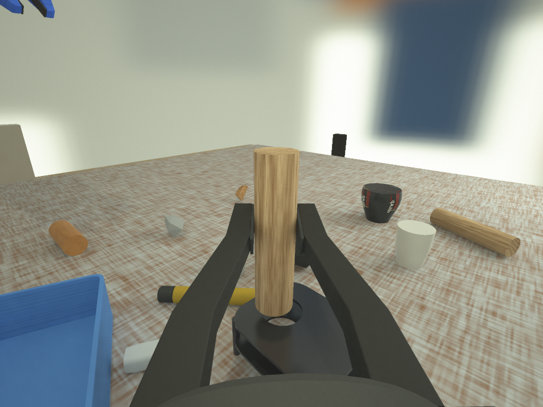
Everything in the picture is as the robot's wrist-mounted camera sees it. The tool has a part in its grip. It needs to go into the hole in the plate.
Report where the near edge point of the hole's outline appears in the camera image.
[281, 325]
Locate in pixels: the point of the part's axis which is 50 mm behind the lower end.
[275, 231]
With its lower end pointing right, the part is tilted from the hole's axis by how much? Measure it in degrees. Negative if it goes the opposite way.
0
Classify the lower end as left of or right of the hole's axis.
left
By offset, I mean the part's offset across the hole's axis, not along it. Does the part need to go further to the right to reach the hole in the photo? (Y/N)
Y
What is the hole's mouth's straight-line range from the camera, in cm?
19.9 cm
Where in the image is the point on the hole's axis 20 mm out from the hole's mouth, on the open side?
[282, 284]
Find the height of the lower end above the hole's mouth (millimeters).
9.7 mm
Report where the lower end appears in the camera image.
[273, 303]
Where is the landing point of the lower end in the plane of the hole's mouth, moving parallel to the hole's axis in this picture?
[273, 315]
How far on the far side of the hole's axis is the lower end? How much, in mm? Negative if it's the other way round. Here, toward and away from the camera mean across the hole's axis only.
-5.2
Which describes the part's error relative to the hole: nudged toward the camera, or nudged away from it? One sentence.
It's nudged toward the camera.
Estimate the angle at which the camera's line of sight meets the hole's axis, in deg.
49°
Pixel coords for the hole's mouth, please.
[281, 310]
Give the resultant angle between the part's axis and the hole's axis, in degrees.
0°
